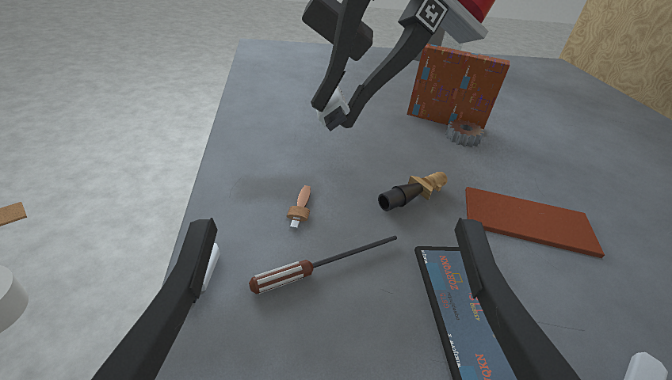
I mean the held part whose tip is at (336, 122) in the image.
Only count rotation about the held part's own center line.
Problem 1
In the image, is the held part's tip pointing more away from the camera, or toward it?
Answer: toward
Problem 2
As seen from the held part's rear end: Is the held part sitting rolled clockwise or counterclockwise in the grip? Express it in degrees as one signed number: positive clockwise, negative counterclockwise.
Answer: -18.9
